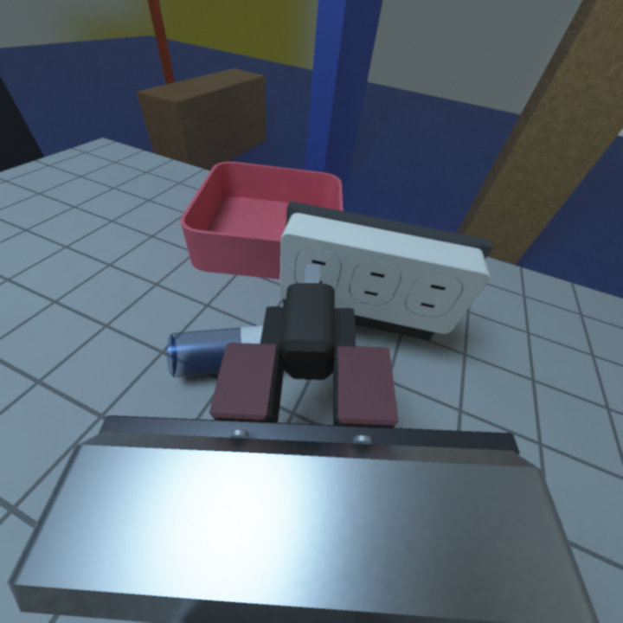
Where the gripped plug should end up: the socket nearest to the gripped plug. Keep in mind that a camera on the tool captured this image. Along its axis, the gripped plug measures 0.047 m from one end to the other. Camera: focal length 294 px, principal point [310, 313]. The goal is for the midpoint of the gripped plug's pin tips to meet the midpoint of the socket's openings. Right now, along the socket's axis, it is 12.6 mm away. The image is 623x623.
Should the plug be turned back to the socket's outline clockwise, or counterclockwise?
clockwise

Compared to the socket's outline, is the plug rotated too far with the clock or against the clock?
against

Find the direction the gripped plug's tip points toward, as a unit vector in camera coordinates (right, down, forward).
[0.05, -0.80, 0.60]

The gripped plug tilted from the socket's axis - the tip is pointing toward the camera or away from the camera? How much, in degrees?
Toward, 4°

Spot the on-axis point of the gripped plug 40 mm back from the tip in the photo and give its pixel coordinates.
[308, 351]

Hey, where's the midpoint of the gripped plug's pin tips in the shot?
[313, 275]

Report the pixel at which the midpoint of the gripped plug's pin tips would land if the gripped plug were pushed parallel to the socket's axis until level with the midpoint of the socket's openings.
[318, 258]

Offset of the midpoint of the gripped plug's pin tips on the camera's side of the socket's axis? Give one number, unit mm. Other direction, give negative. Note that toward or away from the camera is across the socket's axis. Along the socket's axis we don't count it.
8.5

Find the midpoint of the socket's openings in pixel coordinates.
[317, 272]

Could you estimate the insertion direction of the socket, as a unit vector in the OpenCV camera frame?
[0.20, -0.72, 0.66]

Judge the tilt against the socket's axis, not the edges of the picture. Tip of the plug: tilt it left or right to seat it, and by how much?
Right by 9°

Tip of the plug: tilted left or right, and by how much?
Left by 9°
